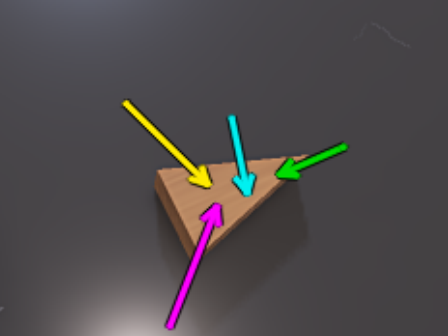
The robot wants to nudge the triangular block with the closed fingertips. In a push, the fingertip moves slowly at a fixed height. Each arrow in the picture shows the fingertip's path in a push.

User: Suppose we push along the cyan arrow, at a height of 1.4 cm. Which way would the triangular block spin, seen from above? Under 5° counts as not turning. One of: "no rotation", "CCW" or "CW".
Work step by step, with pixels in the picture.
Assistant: The push goes from (231, 117) to (247, 192).
In the picture, it goes mostly down.
The center of mass is at (218, 200). Projected to the push's height, it's at (220, 195).
The push's line passes right of the center of mass.
Pushing down, right of the center of mass, turns it clockwise.
Answer: CW
